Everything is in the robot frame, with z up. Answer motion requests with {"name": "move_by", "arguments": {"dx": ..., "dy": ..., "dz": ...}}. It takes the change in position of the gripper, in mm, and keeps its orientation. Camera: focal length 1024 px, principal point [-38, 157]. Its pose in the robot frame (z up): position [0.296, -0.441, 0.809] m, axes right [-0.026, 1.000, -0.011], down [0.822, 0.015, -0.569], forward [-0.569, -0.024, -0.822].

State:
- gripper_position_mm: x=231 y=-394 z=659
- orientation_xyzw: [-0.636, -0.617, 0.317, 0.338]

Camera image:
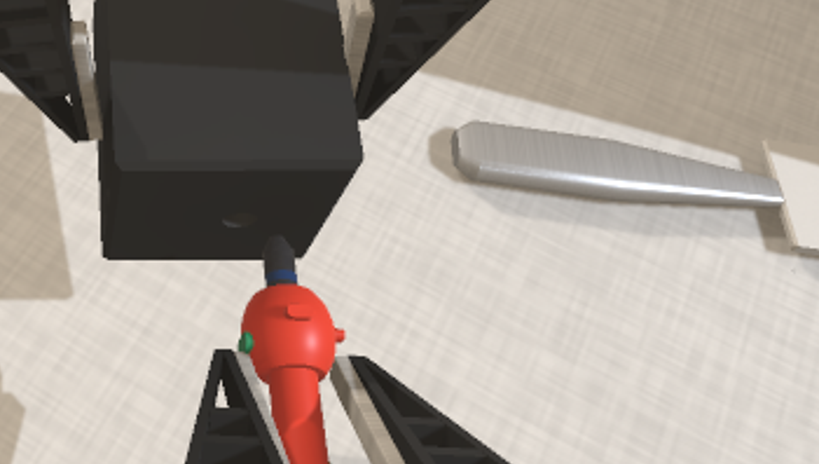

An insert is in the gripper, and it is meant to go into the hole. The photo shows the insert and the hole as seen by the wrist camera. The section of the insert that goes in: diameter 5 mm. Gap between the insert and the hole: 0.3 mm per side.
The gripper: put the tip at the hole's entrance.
{"name": "move_by", "arguments": {"dx": -2, "dy": -6, "dz": 2}}

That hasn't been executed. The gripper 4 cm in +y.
{"name": "move_by", "arguments": {"dx": 0, "dy": 40, "dz": 0}}
